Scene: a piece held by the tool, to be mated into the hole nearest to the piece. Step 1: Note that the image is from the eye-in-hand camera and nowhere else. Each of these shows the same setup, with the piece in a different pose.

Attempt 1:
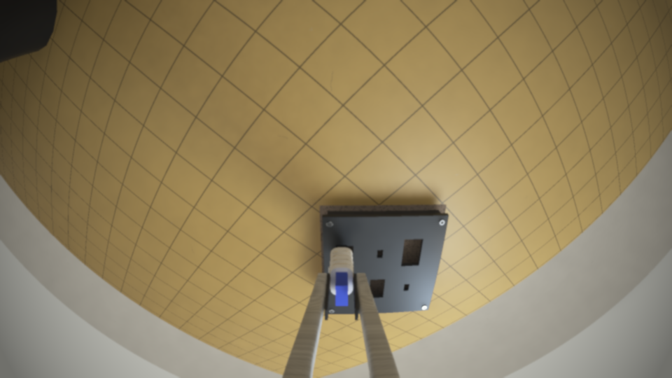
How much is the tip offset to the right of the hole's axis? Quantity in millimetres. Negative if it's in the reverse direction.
-4
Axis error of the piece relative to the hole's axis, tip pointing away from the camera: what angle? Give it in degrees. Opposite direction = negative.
-1
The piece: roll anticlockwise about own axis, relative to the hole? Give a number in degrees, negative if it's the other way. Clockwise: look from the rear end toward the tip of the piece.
0
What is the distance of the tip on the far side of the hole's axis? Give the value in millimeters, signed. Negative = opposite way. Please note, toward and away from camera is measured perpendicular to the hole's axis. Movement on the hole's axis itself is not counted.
-4
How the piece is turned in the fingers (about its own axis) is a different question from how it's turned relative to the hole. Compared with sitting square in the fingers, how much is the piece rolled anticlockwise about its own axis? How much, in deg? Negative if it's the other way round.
0
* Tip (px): (341, 251)

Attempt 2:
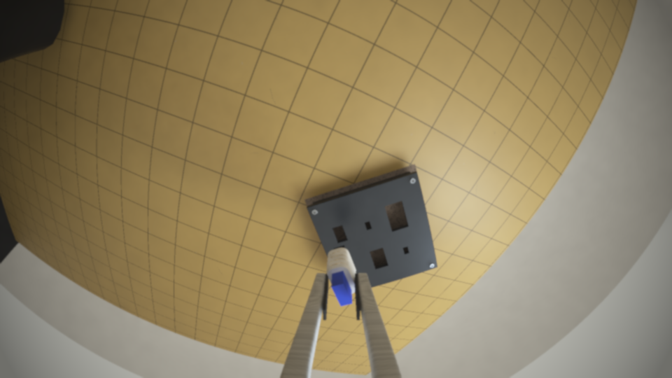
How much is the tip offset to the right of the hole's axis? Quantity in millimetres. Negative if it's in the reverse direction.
2
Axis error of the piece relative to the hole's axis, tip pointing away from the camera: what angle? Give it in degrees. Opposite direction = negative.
0
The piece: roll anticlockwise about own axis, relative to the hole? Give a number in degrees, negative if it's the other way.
1
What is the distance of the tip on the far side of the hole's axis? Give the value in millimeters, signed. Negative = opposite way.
-1
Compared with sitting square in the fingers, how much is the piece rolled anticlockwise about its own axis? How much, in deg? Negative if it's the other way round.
19
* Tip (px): (342, 252)

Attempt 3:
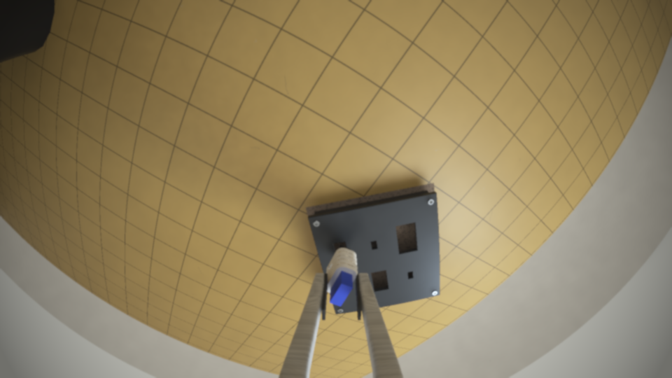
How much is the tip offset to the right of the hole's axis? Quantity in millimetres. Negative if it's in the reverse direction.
0
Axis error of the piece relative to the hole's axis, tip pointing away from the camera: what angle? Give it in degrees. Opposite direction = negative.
0
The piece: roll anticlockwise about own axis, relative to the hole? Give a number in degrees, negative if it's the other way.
-36
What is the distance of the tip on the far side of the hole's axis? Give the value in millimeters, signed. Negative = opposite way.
0
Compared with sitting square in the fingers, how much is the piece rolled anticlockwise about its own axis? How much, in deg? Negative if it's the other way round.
-25
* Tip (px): (341, 252)

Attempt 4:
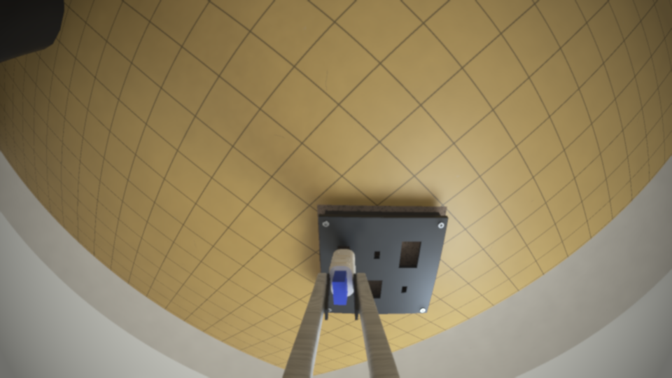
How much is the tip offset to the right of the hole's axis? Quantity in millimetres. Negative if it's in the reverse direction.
2
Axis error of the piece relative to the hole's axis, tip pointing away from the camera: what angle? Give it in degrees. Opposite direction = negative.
7
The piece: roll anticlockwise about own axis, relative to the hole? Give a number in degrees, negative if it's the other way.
4
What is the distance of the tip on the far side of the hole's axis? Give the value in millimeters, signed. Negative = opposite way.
0
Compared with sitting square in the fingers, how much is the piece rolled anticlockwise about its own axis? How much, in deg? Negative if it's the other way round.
3
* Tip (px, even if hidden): (346, 256)

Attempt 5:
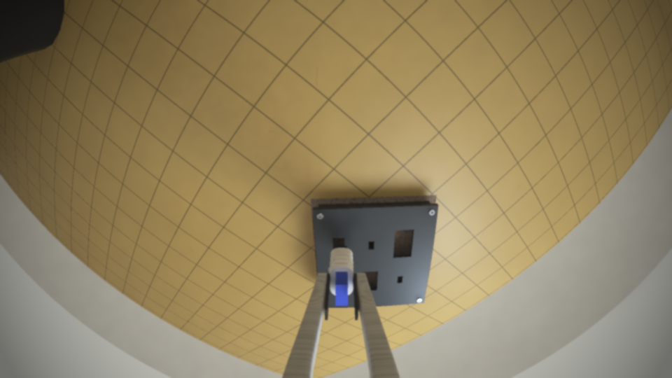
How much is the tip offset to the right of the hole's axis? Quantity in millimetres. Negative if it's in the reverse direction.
2
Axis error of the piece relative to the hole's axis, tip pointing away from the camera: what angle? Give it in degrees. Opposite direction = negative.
0
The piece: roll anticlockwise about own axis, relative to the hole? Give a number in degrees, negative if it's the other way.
-2
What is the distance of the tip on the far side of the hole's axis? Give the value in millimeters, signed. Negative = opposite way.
1
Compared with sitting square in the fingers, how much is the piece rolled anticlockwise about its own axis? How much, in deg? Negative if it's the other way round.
0
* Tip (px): (341, 252)

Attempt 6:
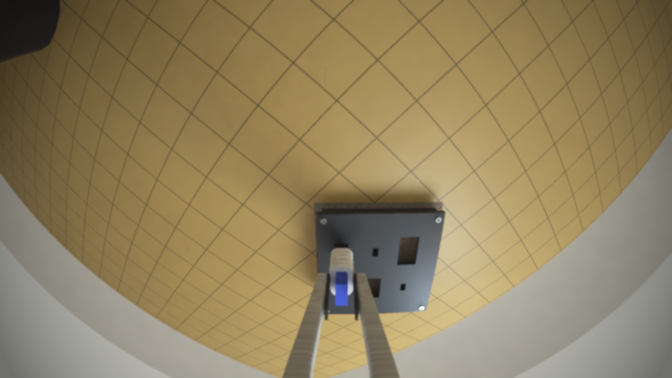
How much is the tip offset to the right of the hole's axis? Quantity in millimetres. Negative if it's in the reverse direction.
0
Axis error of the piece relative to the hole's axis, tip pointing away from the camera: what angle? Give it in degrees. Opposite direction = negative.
0
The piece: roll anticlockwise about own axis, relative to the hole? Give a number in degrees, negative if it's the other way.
0
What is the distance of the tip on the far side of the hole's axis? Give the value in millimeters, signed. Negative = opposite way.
0
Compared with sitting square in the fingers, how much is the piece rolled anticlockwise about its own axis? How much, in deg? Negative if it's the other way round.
0
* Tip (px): (341, 252)

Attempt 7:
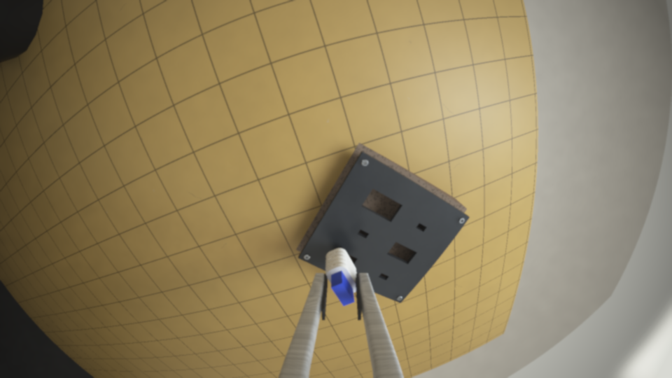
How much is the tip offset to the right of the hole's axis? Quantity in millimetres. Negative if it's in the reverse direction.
-4
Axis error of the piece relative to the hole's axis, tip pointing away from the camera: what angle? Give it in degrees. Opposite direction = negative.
1
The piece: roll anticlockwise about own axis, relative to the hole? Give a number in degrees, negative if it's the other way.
-34
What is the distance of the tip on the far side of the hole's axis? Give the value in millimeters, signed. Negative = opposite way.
-6
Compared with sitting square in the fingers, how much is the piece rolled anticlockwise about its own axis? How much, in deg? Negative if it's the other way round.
26
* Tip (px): (340, 253)

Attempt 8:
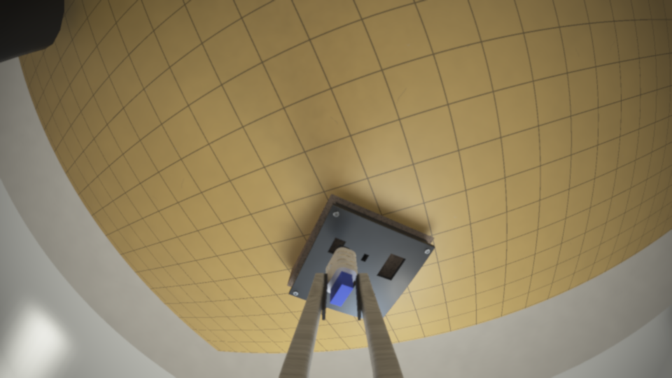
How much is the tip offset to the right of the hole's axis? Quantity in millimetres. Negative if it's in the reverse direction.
3
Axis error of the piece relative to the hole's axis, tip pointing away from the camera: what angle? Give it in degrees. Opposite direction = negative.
-1
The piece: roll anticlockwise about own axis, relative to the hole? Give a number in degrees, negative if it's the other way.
0
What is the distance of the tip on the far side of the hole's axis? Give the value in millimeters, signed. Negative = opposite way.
-4
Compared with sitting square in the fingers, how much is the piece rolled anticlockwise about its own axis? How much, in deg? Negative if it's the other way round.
-25
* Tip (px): (340, 251)
